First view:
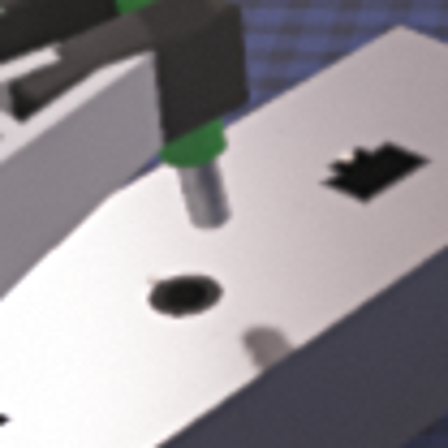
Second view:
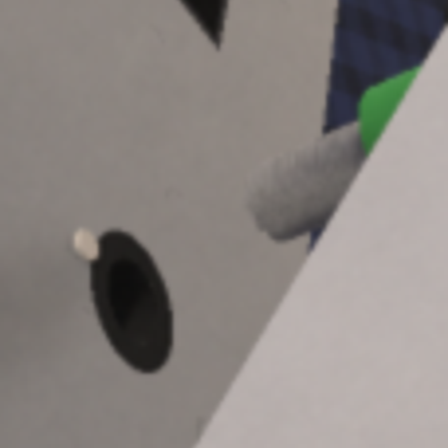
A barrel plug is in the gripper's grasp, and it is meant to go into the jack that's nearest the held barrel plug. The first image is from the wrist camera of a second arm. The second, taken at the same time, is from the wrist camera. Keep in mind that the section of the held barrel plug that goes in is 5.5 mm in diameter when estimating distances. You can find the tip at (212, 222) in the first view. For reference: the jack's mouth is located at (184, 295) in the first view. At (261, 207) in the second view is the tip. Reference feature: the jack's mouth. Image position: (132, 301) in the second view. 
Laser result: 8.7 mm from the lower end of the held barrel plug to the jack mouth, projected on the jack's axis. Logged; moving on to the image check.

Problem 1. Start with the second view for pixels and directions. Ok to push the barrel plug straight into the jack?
Not yet. Tilt the barrel plug's rear end 2.8° down in the image and 5.2° away from the camera, pivoting on its tip. Shift the barrel plug 2.9 mm down in the image and 4.7 mm towards the camera. Then slide it straight in.
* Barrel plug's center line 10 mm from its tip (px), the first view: (195, 156)
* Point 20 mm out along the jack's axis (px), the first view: (164, 165)
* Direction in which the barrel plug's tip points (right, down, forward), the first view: [0.10, 0.82, 0.56]
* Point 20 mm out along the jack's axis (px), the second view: (400, 205)
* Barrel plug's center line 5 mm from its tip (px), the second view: (322, 181)
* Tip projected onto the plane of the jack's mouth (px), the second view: (151, 247)
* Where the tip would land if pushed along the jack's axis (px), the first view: (220, 277)
